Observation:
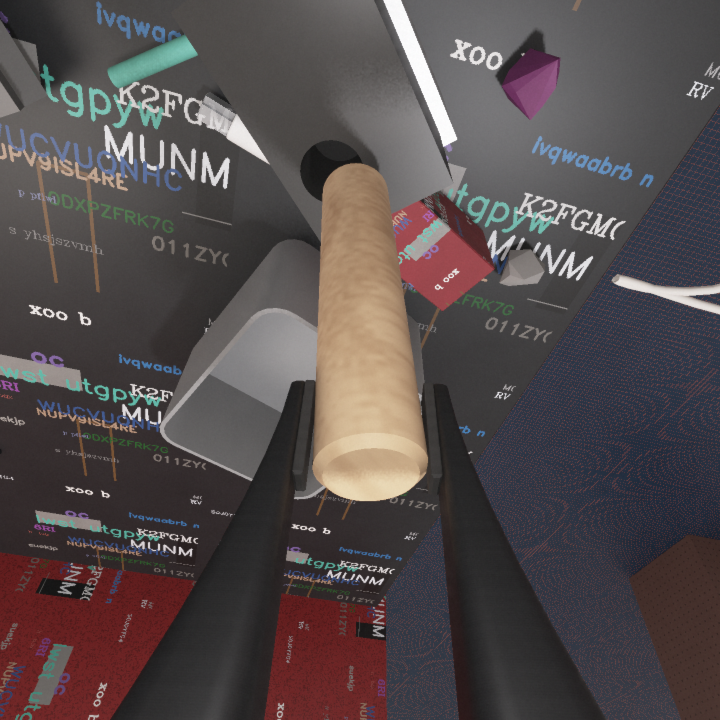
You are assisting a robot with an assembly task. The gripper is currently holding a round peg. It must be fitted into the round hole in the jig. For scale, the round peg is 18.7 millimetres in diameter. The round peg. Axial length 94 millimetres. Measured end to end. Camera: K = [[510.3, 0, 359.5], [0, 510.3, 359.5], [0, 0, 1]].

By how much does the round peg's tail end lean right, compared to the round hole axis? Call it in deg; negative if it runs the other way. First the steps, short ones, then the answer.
Tip at (355, 192)
50 mm back along its center line: (361, 301)
If it were straight, that would be at (346, 289)
The difference has a component of 16.6 px right
At about 4.61 px/mm, that's 16.6 / 4.61 = 3.6 mm
Its tail end leans asin(3.6 / 50) = 4° that way, so its tip points left
So: 4

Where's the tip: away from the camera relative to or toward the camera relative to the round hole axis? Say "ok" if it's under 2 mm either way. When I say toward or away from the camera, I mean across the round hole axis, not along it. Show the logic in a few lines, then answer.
Tip at (355, 192), round hole at (332, 173)
Gap along the axis ≈ 8.0 mm
Pushed straight in, it lands at (356, 181)
Its miss has a component of 4.2 px away from the camera
Scale that way ≈ 3.29 px/mm
Offset = 4.2 / 3.29 = 1.3 mm
So: ok

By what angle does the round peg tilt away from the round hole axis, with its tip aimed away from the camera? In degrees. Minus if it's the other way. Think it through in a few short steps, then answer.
If it were straight, the round peg would be seen about 23° from end-on
It's seen about 27° from end-on
Its tail end leans 27 - 23 = 4° away from the camera, so its tip points toward the camera
So: -4

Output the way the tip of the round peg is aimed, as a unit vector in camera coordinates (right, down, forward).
[-0.03, -0.71, 0.70]

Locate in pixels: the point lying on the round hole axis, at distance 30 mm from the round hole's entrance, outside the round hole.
(323, 219)

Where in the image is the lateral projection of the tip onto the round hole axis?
(330, 184)
